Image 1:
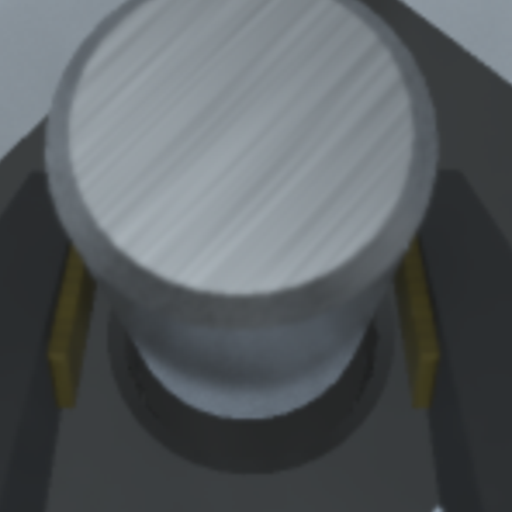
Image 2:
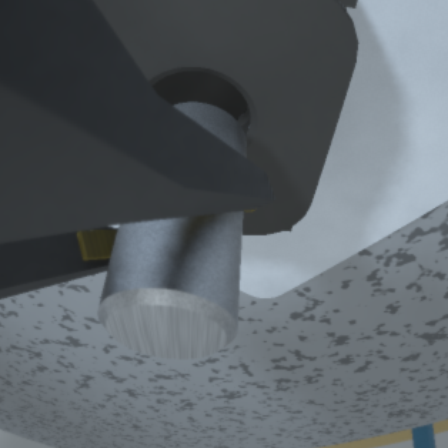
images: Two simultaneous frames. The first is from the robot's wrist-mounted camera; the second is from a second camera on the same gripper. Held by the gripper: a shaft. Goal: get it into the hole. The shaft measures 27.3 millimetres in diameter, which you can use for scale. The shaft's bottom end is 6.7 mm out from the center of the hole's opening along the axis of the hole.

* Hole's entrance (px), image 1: [251, 332]
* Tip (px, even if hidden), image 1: [247, 307]
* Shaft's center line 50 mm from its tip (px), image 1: [242, 165]
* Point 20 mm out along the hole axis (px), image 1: [250, 297]
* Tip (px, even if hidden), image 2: [196, 139]
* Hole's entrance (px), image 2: [194, 121]
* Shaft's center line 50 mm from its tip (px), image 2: [170, 299]
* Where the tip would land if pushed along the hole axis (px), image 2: [199, 124]
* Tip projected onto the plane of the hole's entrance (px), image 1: [248, 318]
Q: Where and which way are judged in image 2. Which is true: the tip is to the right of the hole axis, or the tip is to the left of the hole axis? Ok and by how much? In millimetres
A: Right, 2 mm
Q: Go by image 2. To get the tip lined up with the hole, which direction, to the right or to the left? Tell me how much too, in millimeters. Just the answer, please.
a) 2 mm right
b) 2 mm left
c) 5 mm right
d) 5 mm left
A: b
